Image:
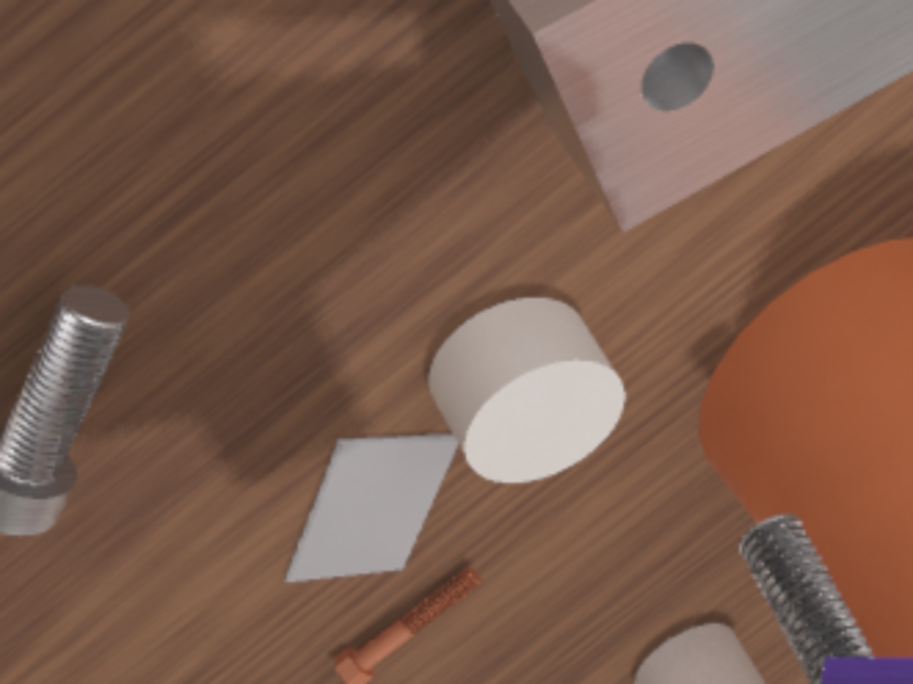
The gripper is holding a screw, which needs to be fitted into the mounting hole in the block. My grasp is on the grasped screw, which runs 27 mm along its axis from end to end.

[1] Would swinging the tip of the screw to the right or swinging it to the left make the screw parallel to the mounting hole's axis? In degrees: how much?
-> 5° left
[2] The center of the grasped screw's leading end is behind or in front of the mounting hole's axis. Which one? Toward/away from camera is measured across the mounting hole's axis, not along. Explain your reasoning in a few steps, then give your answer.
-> Tip at (768, 532), mounting hole at (677, 77)
Gap along the axis ≈ 38.2 mm
Pushed straight in, it lands at (581, 250)
Its miss has a component of 85.9 px away from the viewer
Scale that way ≈ 7.35 px/mm
Offset = 85.9 / 7.35 = 11.7 mm
Final answer: Behind
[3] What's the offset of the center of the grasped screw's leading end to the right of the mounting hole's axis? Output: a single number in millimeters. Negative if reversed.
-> -17.1
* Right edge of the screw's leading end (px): (796, 515)
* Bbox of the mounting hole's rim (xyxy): [641, 42, 713, 111]
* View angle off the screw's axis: 65°
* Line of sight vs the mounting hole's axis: 46°
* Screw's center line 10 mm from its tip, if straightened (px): (826, 620)
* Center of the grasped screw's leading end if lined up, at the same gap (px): (893, 357)
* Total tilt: 6°
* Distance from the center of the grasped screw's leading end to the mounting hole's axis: 20.7 mm
